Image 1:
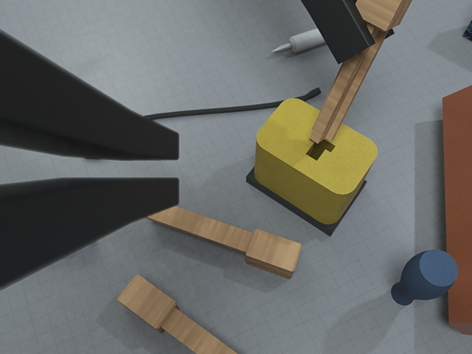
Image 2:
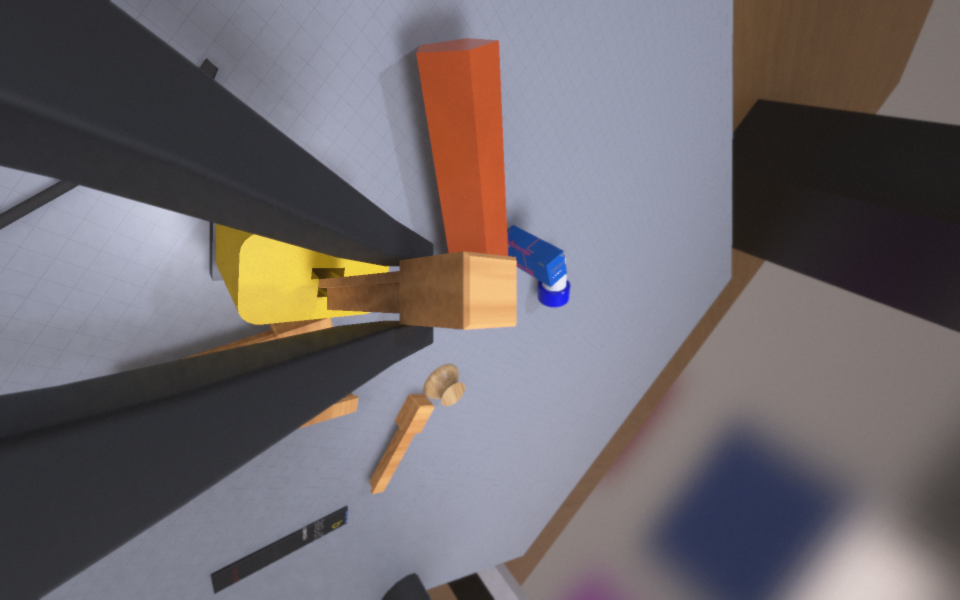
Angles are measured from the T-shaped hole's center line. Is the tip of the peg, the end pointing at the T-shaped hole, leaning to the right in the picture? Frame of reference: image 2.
No
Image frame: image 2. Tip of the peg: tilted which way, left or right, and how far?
18° to the left
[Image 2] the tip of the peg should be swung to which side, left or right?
right
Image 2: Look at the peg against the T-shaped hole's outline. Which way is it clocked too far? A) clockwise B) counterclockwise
A
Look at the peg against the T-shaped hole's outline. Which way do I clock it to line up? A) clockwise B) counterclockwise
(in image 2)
B
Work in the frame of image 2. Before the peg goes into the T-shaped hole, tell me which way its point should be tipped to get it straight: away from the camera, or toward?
Toward
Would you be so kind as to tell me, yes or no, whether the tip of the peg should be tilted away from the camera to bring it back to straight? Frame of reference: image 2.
No
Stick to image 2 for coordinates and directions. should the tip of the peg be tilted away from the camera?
no
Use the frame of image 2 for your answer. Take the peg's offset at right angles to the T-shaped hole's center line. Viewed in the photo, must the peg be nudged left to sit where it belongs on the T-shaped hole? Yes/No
No
